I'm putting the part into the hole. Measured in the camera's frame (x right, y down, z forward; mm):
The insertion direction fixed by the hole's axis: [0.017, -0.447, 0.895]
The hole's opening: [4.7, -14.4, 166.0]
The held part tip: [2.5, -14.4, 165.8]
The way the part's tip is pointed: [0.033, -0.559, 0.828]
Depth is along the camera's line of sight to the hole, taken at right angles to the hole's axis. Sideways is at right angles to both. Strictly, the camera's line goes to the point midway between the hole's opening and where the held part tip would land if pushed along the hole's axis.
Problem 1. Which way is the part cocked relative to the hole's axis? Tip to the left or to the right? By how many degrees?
1.0° right
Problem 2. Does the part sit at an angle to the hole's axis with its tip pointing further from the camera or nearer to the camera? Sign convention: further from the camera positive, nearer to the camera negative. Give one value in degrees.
-7.5
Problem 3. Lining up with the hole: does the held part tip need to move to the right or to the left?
Right
